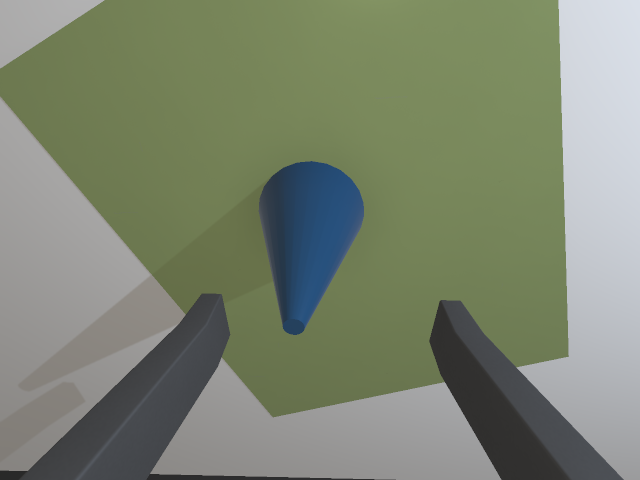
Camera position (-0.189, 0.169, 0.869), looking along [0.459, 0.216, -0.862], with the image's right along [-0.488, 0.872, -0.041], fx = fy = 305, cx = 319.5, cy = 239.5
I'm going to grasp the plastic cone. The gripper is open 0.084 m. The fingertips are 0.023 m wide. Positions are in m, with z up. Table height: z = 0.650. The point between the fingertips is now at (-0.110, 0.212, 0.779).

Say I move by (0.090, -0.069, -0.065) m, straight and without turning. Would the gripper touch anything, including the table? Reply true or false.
true
